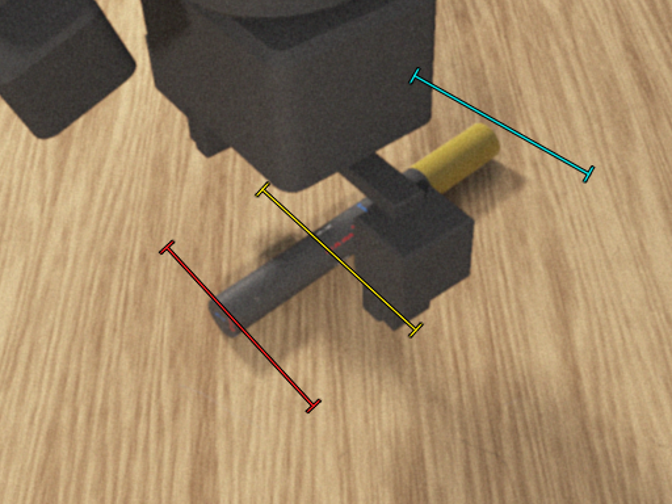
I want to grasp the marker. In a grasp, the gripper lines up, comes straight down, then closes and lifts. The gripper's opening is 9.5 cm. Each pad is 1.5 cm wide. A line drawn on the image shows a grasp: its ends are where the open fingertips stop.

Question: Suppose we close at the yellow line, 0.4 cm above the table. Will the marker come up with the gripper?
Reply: Yes.
